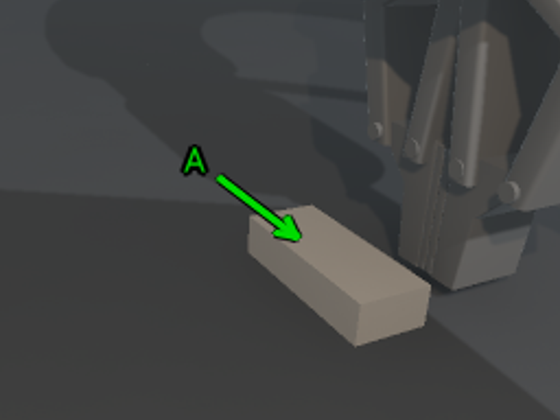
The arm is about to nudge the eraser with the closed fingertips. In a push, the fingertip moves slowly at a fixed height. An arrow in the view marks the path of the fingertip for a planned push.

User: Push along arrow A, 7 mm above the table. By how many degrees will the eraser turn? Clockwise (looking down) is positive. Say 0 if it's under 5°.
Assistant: 0
